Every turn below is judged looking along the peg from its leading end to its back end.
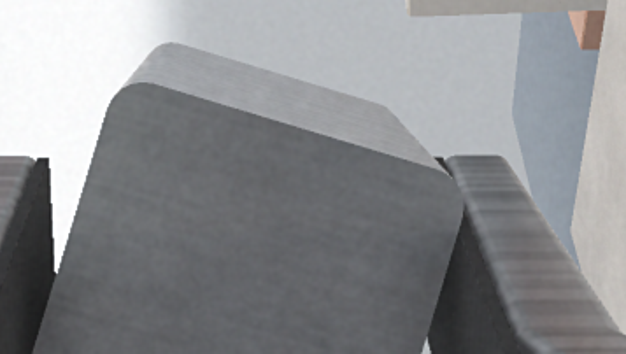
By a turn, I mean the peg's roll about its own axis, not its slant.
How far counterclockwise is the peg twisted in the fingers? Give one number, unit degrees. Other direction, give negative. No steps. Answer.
17
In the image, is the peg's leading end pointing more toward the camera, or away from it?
away
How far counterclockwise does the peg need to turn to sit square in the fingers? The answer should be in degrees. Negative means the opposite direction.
-17
